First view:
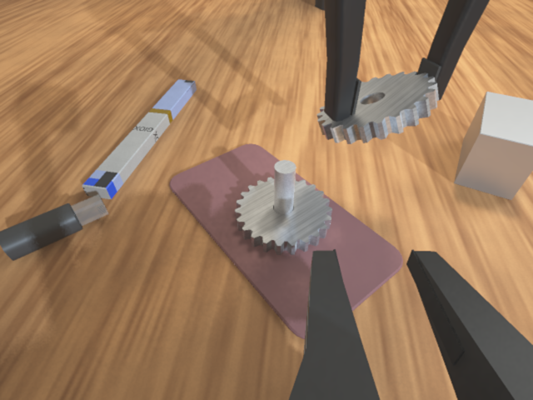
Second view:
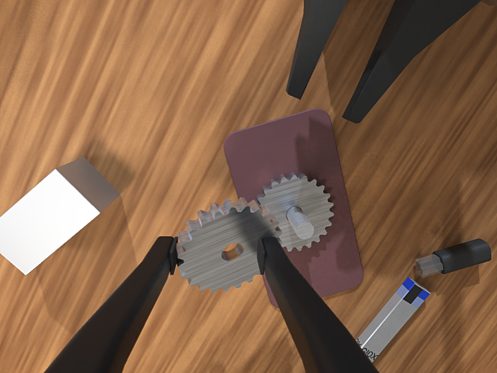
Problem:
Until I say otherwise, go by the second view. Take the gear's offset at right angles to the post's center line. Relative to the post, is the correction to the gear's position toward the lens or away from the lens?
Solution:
Away from the lens
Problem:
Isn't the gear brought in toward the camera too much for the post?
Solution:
Yes
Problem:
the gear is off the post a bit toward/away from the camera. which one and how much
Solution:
toward, 18 mm
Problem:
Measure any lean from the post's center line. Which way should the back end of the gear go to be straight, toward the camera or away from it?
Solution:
Toward the camera, by 22°.
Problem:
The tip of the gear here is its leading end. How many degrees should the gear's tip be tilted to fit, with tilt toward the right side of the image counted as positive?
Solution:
10°
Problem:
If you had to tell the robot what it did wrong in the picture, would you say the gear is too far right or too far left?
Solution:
I'd say it's too far left.
